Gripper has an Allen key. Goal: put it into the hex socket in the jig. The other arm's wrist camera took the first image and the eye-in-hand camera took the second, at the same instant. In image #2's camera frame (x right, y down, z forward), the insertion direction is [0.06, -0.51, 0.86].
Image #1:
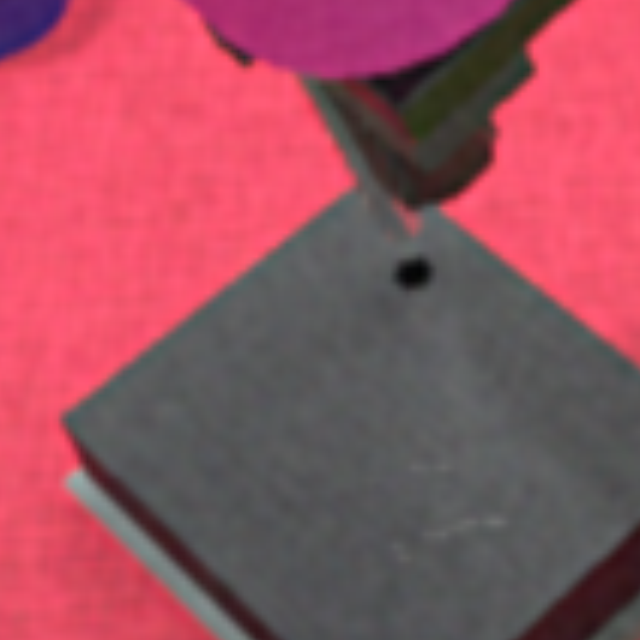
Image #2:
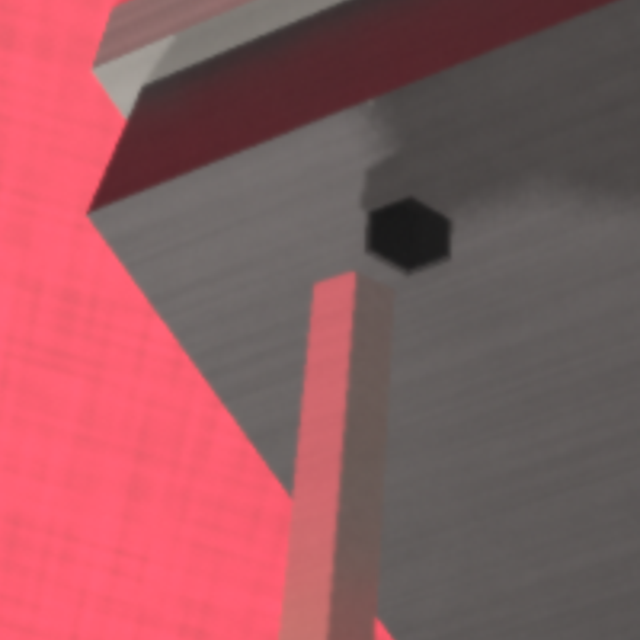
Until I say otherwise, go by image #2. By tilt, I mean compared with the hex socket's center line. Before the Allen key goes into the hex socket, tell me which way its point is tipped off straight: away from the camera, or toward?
Toward

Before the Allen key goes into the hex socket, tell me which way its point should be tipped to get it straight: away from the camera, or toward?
Away

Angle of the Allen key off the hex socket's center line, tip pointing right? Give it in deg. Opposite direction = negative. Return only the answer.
-5.2

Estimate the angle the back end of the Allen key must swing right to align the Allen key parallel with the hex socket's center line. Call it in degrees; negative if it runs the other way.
-5.2

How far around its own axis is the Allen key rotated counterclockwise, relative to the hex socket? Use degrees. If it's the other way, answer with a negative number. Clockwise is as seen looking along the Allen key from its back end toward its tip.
-2.2

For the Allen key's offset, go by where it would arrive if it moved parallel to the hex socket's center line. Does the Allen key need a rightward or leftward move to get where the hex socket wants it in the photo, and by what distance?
Rightward, 2.5 mm

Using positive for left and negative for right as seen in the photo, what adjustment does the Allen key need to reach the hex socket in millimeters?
-2.5 mm
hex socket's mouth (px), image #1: [413, 273]
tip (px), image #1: [402, 228]
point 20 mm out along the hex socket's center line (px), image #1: [388, 178]
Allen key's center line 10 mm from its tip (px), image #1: [379, 188]
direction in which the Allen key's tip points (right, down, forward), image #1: [0.22, 0.56, 0.80]
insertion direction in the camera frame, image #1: [0.10, 0.66, 0.74]
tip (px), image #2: [354, 299]
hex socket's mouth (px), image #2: [408, 236]
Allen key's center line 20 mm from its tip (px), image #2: [331, 590]
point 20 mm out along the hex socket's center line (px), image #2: [368, 461]
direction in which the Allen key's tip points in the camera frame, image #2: [0.00, -0.63, 0.78]
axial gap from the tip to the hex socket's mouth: 6.6 mm
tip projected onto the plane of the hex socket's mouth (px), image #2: [367, 232]
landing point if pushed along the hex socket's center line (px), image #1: [410, 258]

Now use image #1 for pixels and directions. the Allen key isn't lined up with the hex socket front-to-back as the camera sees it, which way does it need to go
forward, toward the camera

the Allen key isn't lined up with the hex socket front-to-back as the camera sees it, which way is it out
back, away from the camera
